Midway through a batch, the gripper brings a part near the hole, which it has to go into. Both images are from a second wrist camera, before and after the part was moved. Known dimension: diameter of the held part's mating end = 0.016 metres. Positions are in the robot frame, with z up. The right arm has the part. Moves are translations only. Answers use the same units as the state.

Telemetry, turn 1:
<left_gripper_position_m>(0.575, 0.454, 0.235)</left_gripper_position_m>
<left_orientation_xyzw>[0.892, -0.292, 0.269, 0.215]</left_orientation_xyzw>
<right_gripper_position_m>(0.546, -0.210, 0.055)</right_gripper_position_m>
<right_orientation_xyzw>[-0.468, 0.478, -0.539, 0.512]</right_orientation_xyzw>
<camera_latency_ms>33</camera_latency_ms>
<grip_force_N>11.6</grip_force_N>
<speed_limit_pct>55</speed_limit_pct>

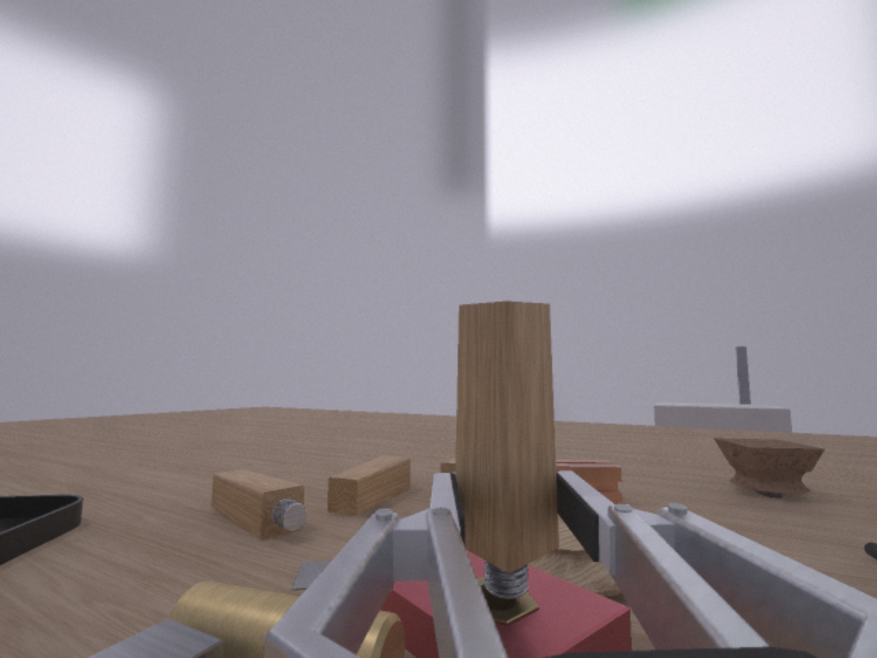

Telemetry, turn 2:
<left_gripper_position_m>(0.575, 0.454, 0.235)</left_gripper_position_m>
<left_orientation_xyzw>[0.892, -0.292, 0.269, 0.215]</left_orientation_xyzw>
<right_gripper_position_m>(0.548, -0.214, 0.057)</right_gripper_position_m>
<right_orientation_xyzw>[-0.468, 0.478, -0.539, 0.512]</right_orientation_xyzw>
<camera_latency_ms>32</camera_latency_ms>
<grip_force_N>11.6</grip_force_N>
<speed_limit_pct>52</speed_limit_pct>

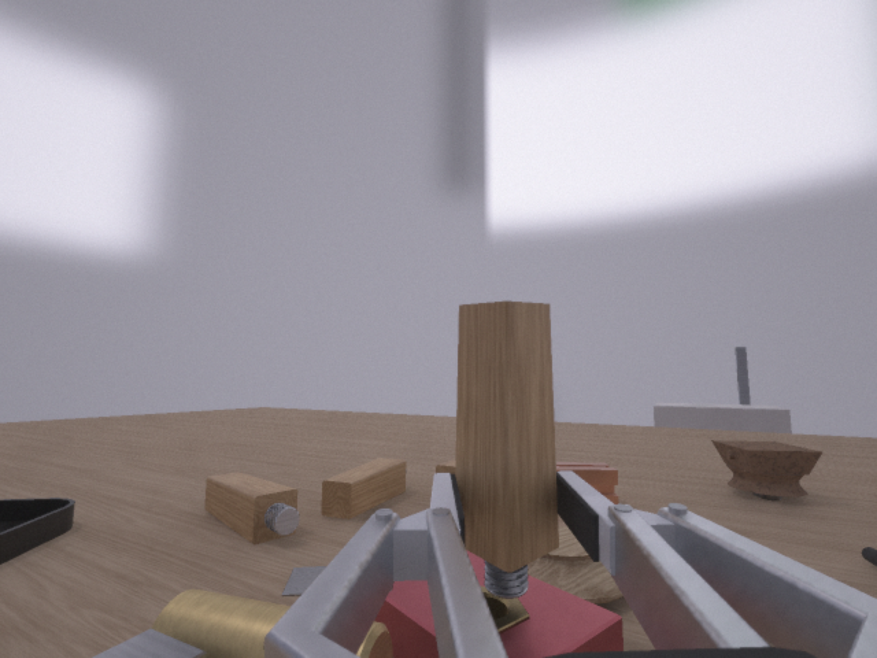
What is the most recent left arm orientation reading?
[0.892, -0.292, 0.269, 0.215]

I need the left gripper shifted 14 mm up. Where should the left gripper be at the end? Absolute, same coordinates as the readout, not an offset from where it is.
(0.575, 0.454, 0.249)
